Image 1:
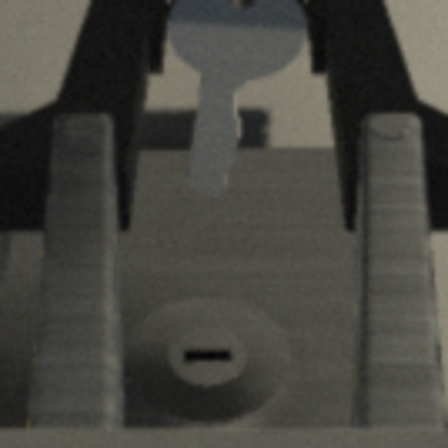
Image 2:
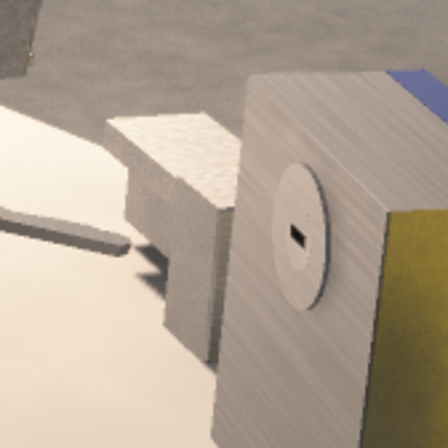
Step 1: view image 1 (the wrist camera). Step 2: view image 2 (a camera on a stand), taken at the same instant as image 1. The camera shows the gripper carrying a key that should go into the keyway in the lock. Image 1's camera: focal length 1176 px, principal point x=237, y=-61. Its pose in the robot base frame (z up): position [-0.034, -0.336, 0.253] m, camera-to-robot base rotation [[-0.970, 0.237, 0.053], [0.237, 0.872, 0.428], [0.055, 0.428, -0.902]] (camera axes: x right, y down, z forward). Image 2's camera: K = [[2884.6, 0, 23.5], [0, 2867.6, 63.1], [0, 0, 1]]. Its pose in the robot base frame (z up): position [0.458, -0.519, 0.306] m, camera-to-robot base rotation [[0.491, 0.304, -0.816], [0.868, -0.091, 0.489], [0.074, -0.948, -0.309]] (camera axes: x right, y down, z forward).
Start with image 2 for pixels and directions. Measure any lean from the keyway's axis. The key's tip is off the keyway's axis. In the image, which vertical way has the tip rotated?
Down
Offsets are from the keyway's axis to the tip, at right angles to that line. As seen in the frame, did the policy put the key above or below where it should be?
Below
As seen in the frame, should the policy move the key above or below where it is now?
Above
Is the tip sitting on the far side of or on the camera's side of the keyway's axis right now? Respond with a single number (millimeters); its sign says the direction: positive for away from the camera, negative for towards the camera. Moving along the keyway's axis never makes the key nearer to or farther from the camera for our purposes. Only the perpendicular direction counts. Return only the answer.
+1
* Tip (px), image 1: x=210, y=190
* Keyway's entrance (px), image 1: x=207, y=355
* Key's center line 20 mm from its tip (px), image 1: x=223, y=110
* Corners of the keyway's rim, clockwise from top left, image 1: x=184, y=350, x=231, y=348, x=232, y=360, x=184, y=362
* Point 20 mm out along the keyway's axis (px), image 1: x=208, y=271
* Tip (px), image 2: x=129, y=246
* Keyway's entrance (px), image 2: x=298, y=236
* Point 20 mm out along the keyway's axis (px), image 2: x=208, y=239
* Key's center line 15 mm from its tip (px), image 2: x=61, y=230
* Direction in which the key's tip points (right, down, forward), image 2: [0.94, 0.23, 0.24]
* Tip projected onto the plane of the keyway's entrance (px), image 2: x=297, y=240
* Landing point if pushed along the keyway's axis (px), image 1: x=209, y=351
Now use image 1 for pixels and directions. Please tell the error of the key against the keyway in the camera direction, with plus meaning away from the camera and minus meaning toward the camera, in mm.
+1 mm
